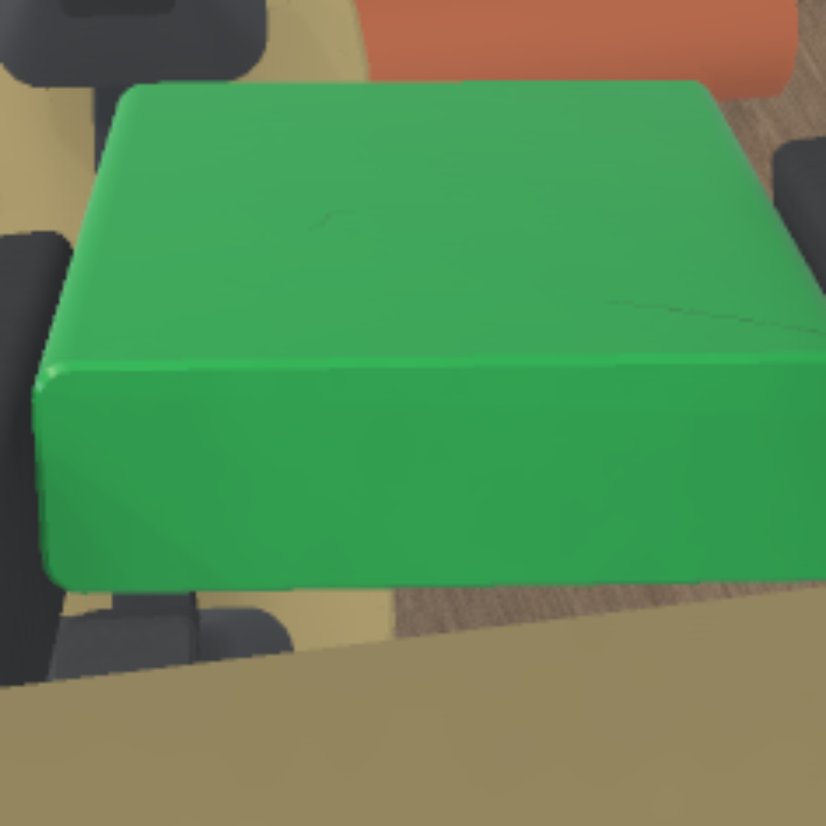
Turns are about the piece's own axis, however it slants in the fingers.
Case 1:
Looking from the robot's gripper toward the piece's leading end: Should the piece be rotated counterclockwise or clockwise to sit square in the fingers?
Counterclockwise
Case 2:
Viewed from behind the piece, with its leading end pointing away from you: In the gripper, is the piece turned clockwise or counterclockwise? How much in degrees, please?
Clockwise, 7 degrees
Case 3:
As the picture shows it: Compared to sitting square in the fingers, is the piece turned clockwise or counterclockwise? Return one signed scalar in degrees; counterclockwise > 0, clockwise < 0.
-7
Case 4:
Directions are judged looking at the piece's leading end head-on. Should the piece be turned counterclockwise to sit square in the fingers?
No
